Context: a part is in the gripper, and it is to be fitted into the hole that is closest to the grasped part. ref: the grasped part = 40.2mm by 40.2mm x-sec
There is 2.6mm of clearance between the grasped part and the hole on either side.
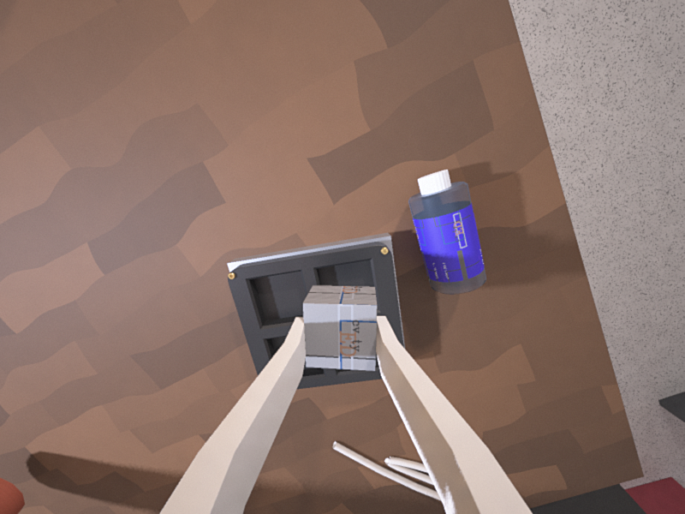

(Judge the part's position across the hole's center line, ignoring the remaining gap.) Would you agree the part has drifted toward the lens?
Yes

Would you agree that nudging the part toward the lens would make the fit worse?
Yes

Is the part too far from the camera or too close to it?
Too close to the camera, by 2 mm.

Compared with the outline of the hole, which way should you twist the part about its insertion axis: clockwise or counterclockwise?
Twist it counterclockwise.

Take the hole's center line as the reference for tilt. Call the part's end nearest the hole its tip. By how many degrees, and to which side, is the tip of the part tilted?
3.9° to the right

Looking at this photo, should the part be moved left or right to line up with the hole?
It should be moved right.

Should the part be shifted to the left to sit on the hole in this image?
No

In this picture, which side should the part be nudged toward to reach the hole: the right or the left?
It should be nudged toward the right.
